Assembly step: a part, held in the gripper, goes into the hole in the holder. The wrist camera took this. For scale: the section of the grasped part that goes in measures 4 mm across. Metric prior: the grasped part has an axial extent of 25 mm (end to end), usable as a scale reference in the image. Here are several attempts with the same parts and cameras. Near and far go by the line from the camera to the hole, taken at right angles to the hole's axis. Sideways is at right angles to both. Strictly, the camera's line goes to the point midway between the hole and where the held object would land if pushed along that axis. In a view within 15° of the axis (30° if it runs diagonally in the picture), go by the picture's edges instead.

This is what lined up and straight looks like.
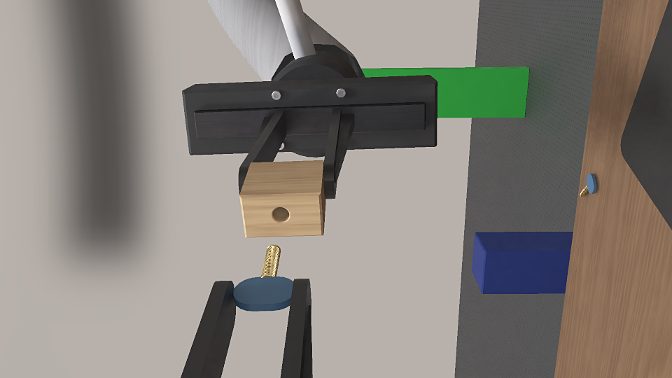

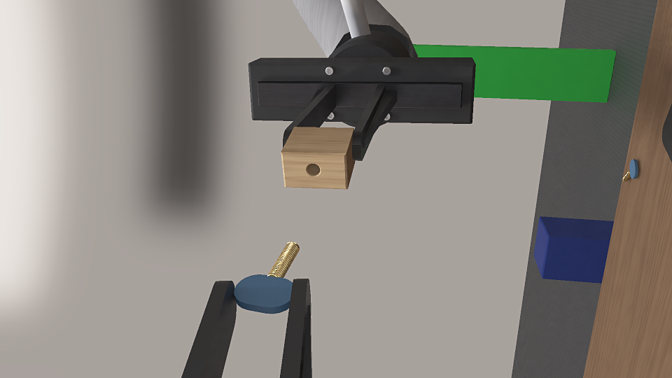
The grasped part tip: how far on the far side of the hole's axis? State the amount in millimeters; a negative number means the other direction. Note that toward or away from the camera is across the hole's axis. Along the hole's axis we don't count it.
-11

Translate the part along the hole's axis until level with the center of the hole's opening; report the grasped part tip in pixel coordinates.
x=329, y=147

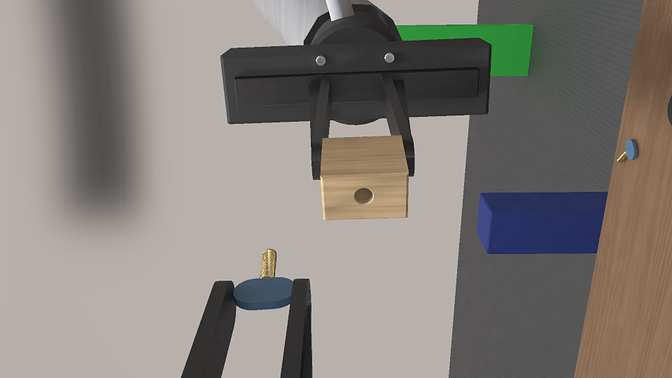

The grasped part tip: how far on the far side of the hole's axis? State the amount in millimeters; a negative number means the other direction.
13

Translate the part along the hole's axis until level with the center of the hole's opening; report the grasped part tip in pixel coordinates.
x=274, y=229

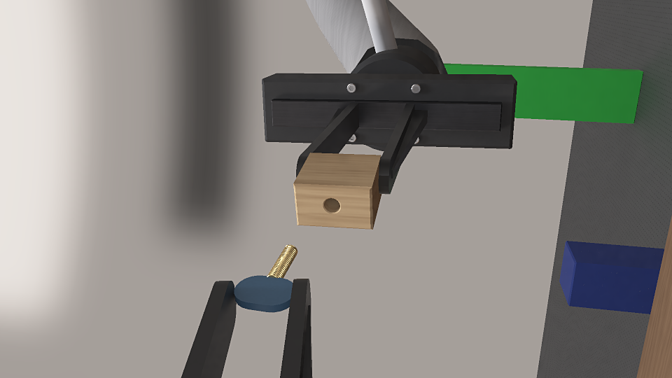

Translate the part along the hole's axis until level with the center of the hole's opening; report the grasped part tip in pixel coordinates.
x=312, y=203

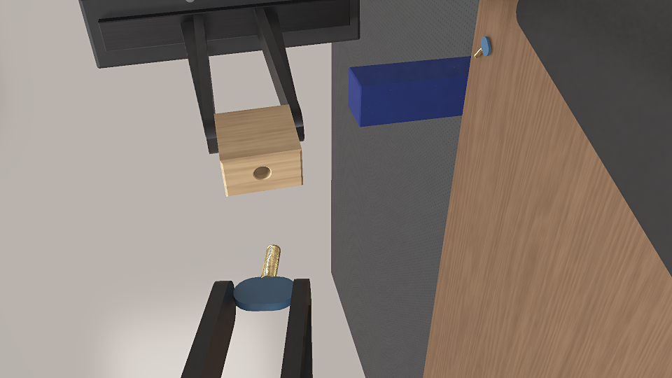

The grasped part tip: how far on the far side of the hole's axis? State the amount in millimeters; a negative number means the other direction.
3

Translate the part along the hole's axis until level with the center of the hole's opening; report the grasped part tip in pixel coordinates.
x=260, y=180

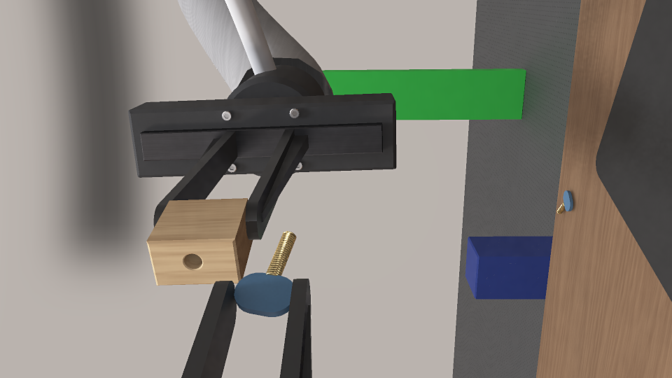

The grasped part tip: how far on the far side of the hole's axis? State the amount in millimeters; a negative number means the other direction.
-18

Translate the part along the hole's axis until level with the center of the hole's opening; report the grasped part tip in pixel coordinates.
x=290, y=232

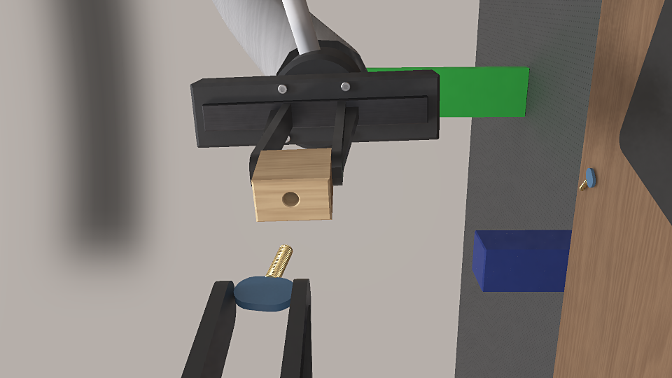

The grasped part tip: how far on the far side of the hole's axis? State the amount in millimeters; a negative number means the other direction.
0

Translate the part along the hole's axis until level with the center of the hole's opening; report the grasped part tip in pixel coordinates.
x=294, y=201

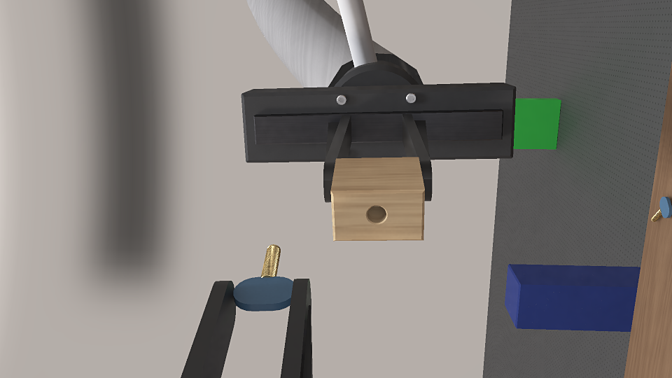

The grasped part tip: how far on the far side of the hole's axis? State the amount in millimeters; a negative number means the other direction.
15

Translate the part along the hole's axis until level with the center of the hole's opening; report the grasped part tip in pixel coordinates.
x=274, y=248
